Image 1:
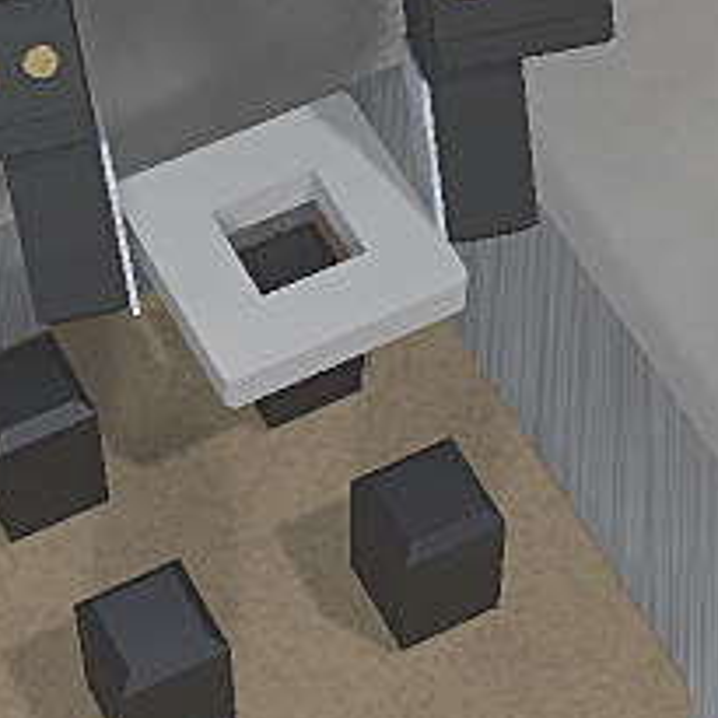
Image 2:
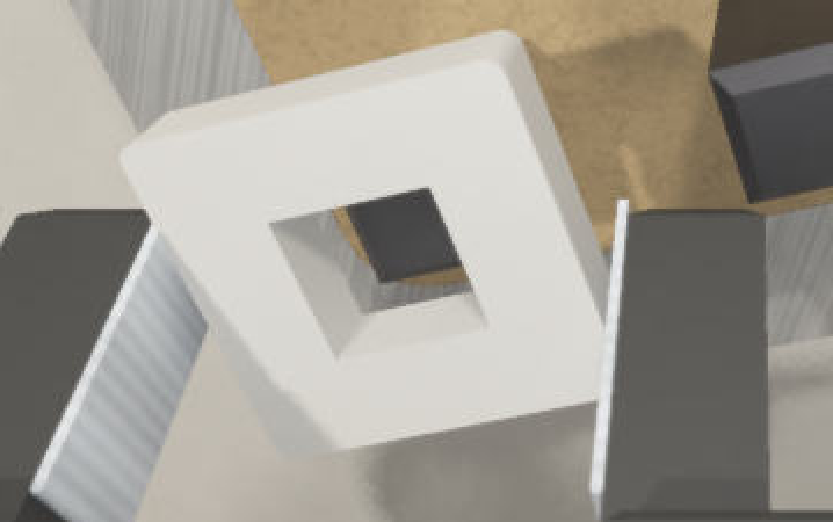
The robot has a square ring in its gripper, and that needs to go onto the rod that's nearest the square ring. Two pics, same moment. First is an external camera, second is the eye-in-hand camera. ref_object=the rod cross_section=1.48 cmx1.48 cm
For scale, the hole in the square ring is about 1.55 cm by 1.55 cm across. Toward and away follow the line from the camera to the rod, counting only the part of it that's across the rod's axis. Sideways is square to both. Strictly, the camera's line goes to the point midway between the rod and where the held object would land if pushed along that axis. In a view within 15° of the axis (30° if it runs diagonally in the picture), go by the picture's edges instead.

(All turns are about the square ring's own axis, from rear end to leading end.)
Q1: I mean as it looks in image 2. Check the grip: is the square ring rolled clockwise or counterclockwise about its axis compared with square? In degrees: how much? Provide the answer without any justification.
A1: counterclockwise, 15°
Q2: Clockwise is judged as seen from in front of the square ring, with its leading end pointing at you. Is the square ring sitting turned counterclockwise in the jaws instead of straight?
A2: no
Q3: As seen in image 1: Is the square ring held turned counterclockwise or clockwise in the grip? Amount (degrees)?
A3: counterclockwise, 15°
